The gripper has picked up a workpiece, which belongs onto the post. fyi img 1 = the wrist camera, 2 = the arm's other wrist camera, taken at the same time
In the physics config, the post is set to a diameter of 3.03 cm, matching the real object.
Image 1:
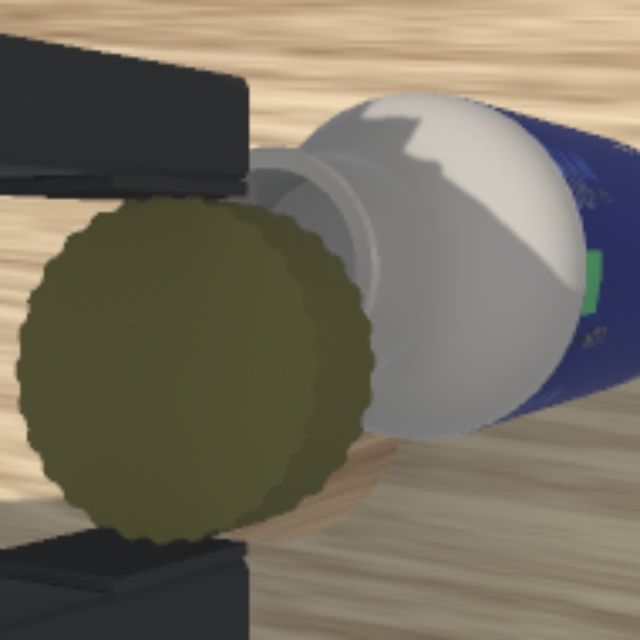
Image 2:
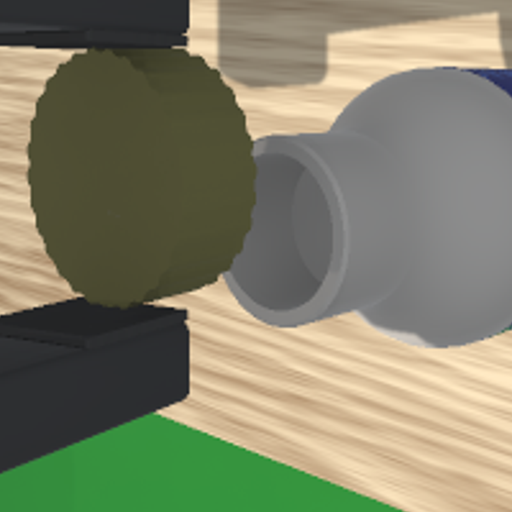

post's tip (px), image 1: [266, 267]
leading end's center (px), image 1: [229, 363]
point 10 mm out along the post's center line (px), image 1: [217, 268]
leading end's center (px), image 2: [173, 169]
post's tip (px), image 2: [274, 231]
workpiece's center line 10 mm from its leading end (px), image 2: [112, 177]
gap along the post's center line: 0.0150 m
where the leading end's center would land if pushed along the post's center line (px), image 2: [251, 163]
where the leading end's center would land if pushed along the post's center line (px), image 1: [303, 353]
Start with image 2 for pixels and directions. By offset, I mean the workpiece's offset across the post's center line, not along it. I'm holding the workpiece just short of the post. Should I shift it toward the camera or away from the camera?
I should shift it toward the camera.
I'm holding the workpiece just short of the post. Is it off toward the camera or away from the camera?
It's off away from the camera.
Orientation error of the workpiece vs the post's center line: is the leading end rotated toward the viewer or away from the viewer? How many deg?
toward, 2°
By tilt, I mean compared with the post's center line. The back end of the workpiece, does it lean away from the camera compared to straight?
Yes
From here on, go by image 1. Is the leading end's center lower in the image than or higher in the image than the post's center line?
lower
